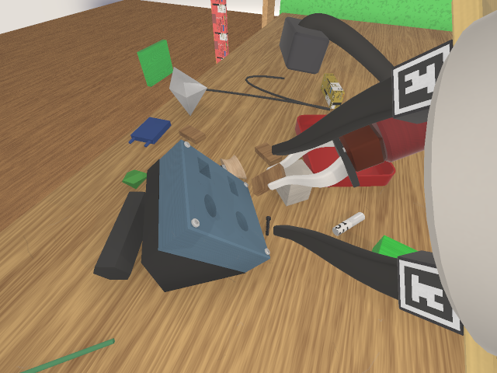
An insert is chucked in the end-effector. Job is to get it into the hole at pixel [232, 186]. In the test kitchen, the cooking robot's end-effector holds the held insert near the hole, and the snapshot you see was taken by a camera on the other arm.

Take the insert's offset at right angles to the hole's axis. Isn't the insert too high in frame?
No
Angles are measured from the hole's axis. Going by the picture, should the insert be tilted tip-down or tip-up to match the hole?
tip-down
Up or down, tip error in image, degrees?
Up 6°
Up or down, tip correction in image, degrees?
Down 6°
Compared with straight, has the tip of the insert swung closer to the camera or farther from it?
farther
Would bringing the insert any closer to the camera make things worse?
No
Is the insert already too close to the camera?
No
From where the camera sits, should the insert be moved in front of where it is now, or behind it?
in front
